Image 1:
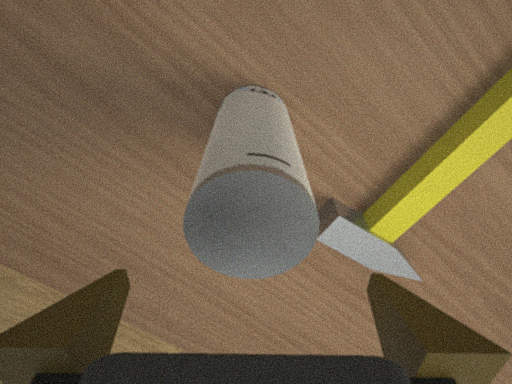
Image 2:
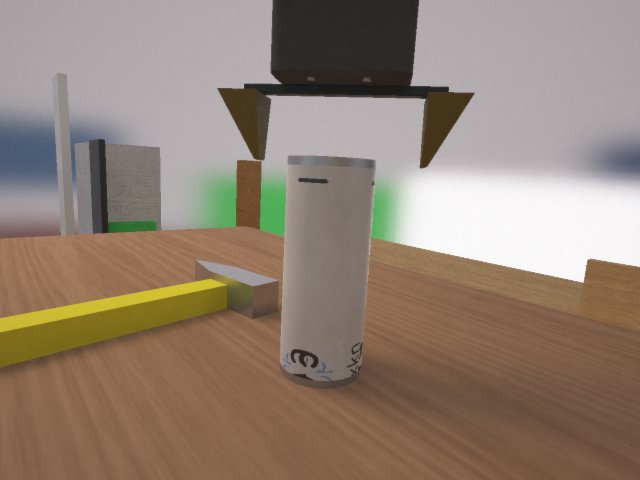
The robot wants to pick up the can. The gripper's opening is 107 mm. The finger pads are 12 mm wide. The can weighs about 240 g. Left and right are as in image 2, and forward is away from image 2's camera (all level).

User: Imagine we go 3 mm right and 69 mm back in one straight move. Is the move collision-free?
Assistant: Yes.
